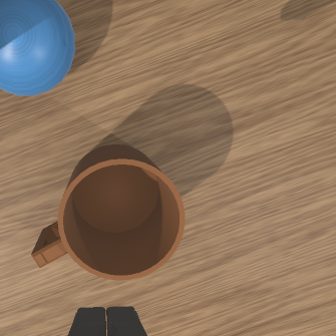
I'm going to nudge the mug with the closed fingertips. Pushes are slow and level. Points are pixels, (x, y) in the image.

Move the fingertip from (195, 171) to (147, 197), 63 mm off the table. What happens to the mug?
It slides along with almost no turn.
